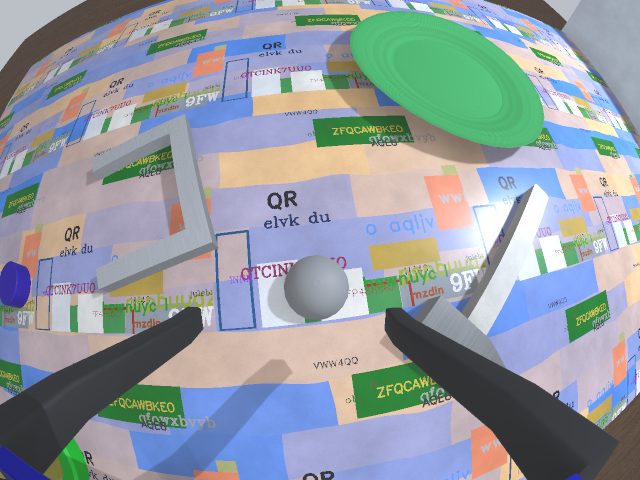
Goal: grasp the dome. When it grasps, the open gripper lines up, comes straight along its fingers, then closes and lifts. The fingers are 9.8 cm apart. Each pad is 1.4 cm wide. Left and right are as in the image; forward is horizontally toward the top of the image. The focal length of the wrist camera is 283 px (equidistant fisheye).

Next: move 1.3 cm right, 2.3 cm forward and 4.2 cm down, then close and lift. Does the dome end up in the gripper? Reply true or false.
false
